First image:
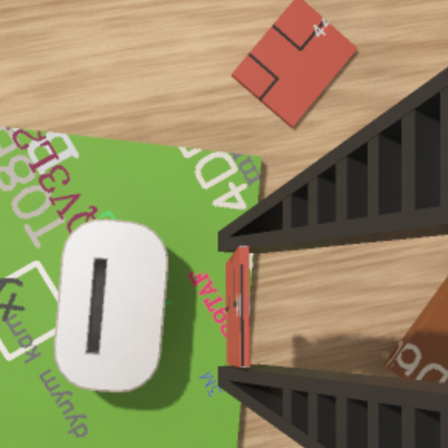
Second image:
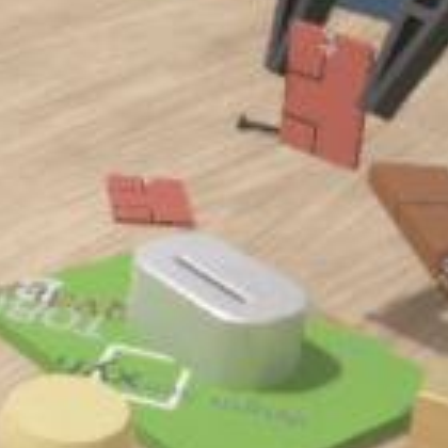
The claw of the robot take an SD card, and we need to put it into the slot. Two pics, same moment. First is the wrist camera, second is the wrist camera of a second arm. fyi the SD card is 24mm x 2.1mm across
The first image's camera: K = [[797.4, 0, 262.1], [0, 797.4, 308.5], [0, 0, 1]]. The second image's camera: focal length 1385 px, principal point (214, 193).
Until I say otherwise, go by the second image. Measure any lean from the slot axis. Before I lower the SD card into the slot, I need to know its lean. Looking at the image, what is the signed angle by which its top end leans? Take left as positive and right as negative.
3°
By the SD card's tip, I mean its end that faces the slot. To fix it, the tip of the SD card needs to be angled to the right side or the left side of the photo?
It needs to be angled to the left side.
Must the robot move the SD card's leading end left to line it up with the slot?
Yes
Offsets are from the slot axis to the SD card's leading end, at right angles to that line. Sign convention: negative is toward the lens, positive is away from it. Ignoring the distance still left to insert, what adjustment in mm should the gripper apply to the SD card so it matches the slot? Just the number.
-25.2
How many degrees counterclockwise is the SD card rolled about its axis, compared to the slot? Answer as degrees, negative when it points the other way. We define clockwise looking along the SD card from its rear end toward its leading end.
5
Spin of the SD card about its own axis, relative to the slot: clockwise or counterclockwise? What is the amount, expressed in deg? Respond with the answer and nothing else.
Counterclockwise, 5°
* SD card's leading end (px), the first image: (230, 313)
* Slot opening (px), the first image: (96, 306)
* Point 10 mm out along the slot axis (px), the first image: (94, 305)
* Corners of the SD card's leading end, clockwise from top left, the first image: (225, 262), (234, 262), (234, 363), (226, 363)
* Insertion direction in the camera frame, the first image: [-0.15, 0.00, 0.99]
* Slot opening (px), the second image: (210, 278)
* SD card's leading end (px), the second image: (317, 156)
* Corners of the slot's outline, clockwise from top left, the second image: (171, 258), (180, 255), (250, 299), (241, 302)
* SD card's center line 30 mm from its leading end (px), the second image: (332, 40)
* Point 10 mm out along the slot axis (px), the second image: (216, 241)
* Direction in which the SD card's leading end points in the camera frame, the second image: [-0.09, 0.92, 0.38]
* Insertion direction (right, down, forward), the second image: [-0.14, 0.91, 0.39]
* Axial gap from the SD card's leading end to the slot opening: 25.8 mm
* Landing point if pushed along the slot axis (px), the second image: (300, 248)
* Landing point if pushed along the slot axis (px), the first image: (219, 312)
